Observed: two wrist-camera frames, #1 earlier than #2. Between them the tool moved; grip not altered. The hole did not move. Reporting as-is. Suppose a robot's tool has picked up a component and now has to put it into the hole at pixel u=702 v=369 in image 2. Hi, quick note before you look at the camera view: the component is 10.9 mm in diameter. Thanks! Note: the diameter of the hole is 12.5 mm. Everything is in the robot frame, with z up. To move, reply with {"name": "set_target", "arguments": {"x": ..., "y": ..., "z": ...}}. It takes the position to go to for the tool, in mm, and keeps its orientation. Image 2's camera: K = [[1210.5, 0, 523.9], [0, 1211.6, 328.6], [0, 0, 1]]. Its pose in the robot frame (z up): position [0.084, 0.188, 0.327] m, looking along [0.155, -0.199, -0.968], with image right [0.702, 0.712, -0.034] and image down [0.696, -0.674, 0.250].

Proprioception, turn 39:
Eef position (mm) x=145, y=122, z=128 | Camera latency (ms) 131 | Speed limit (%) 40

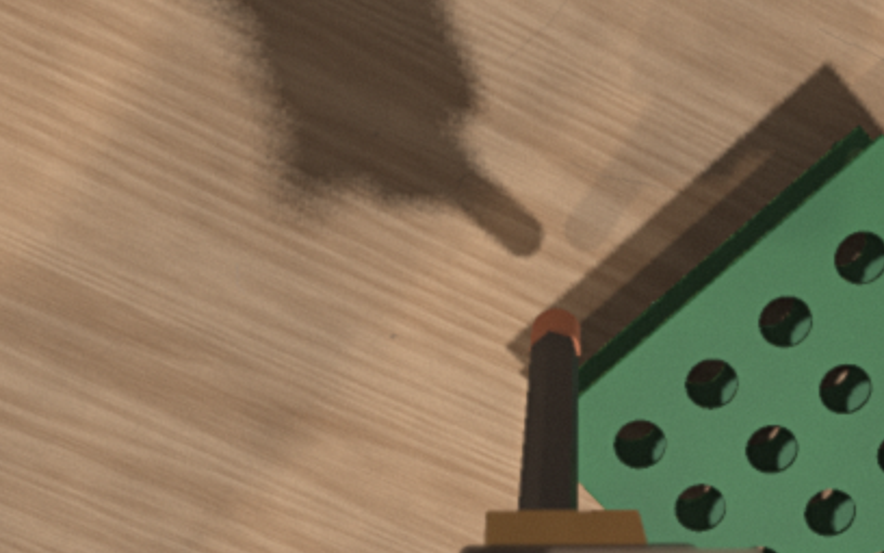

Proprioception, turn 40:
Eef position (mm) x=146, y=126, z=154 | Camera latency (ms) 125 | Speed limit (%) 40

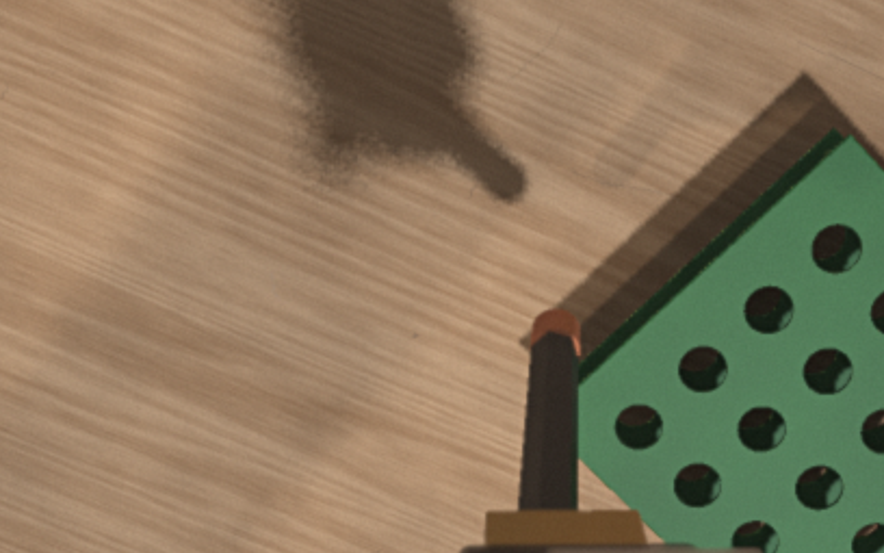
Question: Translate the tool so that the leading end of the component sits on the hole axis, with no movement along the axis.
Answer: {"name": "set_target", "arguments": {"x": 185, "y": 140, "z": 154}}
